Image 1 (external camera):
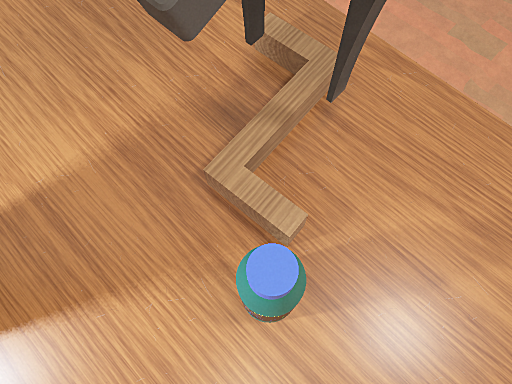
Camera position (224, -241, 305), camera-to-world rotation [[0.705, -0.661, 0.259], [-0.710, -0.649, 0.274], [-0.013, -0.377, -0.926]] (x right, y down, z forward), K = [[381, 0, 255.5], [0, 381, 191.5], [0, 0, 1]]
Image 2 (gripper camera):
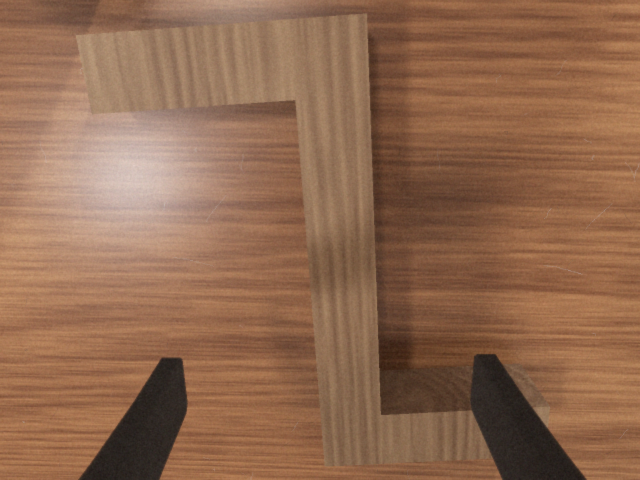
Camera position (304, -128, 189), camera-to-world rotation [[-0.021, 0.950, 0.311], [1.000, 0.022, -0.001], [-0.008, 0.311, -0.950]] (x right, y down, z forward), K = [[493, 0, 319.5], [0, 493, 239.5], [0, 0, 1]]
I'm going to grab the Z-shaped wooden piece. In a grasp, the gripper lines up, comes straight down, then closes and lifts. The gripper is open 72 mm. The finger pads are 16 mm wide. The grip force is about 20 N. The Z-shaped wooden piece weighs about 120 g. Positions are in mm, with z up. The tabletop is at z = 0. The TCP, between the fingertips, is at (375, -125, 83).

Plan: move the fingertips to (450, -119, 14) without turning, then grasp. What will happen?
A finger hits the Z-shaped wooden piece on the way in.

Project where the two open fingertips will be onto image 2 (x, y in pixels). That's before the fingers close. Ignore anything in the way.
(254, 438) and (421, 437)

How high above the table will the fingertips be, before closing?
14 mm

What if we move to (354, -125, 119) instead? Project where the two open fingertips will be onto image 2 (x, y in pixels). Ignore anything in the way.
(118, 400) and (550, 395)

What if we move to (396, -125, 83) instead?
(190, 449) and (462, 447)

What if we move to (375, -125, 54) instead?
(210, 326) and (444, 323)

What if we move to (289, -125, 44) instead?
(202, 23) and (468, 18)

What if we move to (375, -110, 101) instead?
(233, 432) and (568, 429)

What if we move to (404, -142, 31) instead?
(183, 364) and (378, 362)

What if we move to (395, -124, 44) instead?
(222, 366) and (435, 364)
